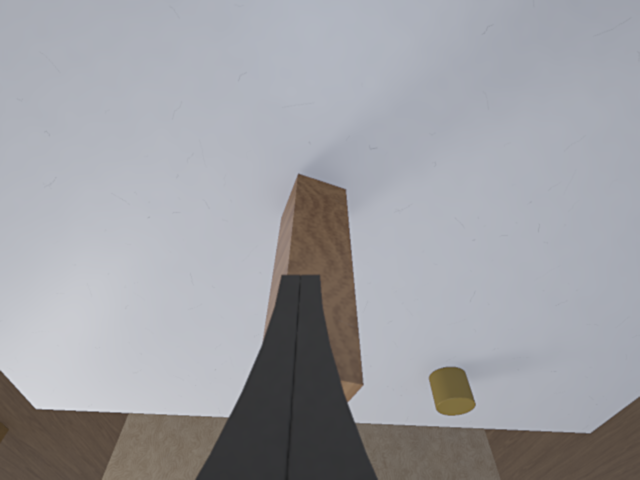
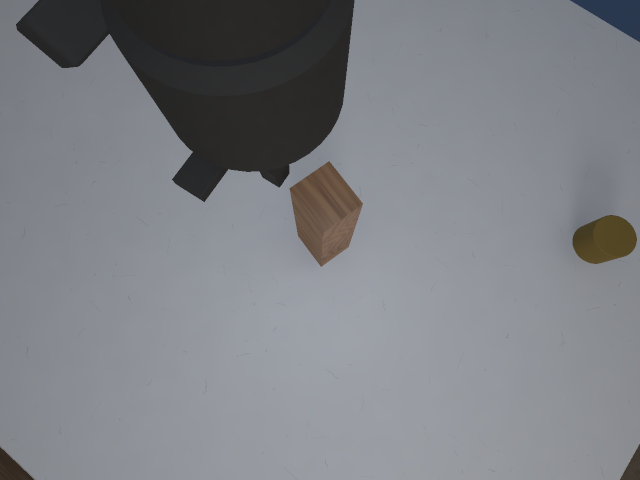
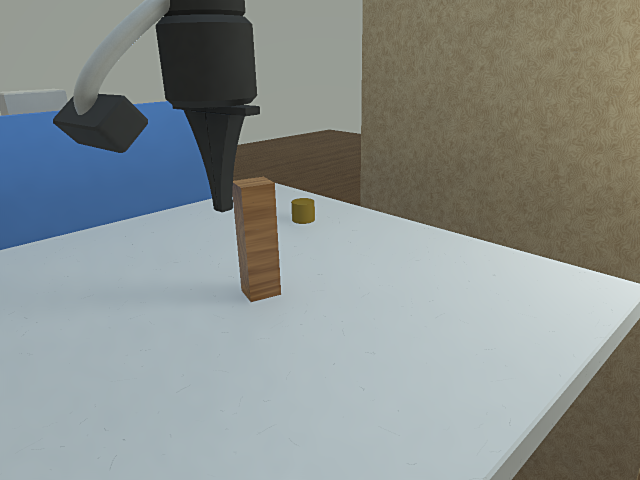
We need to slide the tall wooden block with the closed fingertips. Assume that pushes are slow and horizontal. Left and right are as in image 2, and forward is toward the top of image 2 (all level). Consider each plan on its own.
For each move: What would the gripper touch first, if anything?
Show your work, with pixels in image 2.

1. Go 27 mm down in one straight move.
Path of the gripper's tip: (276, 175) to (280, 191)
Height above the table: 93 mm to 65 mm
Nothing is in the way.
Answer: Nothing

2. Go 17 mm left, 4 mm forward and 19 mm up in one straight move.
Path of the gripper's tip: (276, 175) to (241, 157)
Height above the table: 93 mm to 111 mm
Nothing is in the way.
Answer: Nothing
